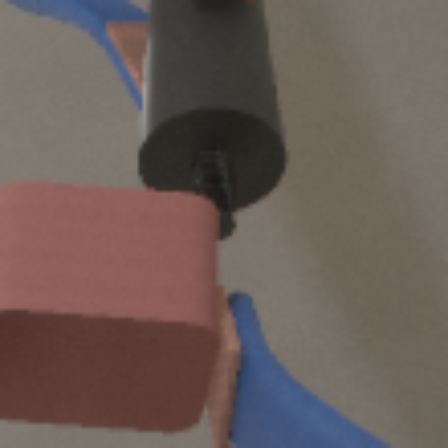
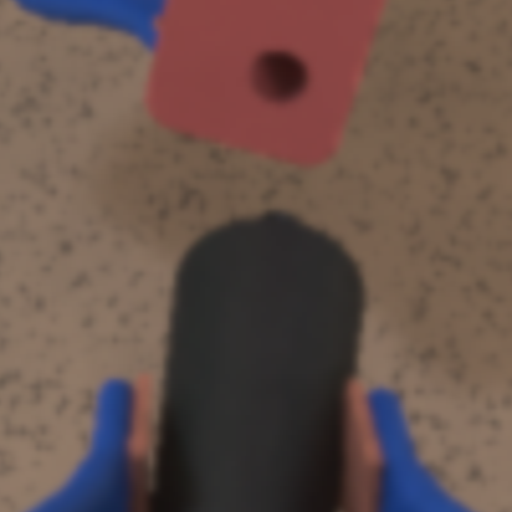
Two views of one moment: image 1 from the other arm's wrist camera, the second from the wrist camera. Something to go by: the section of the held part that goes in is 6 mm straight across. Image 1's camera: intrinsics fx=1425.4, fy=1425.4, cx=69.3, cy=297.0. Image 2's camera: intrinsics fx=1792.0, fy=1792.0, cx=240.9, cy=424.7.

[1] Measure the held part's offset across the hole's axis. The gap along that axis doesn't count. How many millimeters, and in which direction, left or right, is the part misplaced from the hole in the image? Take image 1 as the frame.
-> 12.7 mm, right

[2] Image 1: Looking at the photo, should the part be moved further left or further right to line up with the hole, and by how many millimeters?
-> Further left, 12.7 mm

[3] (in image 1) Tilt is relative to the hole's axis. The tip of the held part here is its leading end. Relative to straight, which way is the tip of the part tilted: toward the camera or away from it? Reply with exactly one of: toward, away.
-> toward

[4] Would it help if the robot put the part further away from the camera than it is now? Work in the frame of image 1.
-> No

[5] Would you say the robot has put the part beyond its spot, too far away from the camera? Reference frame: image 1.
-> Yes

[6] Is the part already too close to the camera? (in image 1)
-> No
